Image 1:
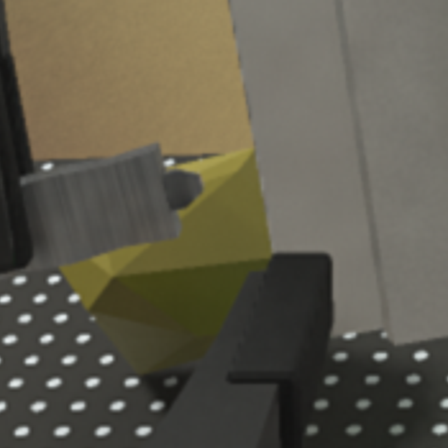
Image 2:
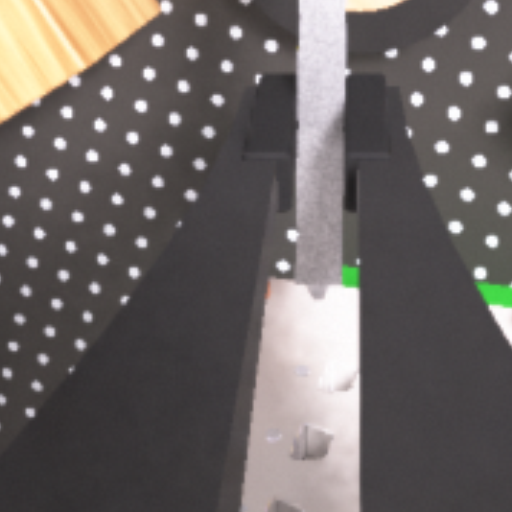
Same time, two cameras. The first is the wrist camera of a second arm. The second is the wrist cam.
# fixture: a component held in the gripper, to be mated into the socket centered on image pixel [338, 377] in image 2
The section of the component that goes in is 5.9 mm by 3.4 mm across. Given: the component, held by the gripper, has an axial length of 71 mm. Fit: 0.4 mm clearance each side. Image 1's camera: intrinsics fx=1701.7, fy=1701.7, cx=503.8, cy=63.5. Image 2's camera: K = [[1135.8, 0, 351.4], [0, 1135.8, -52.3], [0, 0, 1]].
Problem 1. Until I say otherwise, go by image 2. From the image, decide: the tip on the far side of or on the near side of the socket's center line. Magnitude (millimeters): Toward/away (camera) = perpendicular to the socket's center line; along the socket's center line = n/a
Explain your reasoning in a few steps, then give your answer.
Image 2: tip at (318,296), socket at (338,377)
Image 1: tip at (201,181), socket at (260,127)
Let g be the gap along the axis, d the offset away from image 2's camera, and s the offset to the right in image 2
s ≈ -2.7 mm
In image 2 it looks 10.7 mm out along the axis: 0.82 g + 0.58 d + 0.01 s = 10.7
In image 1 it looks 6.1 mm across the axis (down is positive): 0.99 d - 0.16 s = 6.1
Solving: g = 9.0 mm, d = 5.7 mm
Answer: far side, 5.7 mm
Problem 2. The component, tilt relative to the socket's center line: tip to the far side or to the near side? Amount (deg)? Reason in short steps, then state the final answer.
If it were straight, the component would be seen about 59° from end-on
It's seen about 64° from end-on
Its rear end leans 64 - 59 = 5° to the far side, so its tip points to the near side
Answer: near side, 5°
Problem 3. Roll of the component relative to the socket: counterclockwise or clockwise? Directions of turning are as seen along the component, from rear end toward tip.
counterclockwise
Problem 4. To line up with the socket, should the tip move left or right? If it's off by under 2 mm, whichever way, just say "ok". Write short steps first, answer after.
Tip at (318,296), socket at (338,377)
Gap along the axis ≈ 9.0 mm
Pushed straight in, it lands at (319,352)
Its miss has a component of 19.1 px left
Scale that way ≈ 7.12 px/mm
Offset = 19.1 / 7.12 = 2.7 mm
Answer: right
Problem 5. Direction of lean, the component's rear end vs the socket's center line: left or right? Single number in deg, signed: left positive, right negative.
-1
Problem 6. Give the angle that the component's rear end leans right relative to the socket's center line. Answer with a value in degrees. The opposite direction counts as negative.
+1
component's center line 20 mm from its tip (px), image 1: (59,216)
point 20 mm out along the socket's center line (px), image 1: (117,149)
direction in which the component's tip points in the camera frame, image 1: [0.97, -0.24, 0.06]
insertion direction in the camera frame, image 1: [0.98, -0.15, 0.10]
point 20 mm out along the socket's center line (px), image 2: (338,246)
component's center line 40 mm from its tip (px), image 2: (323,19)
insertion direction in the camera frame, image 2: [0.00, 0.97, 0.25]
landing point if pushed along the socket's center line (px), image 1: (266,170)
